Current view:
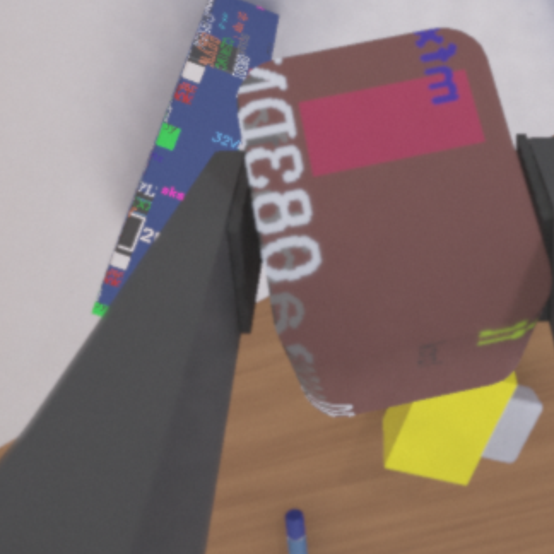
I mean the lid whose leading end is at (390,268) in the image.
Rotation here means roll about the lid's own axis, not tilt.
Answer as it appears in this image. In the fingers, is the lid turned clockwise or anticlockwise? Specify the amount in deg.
10° anticlockwise
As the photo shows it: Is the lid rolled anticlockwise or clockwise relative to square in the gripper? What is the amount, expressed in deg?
10° anticlockwise
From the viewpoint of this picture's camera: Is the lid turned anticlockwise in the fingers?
Yes
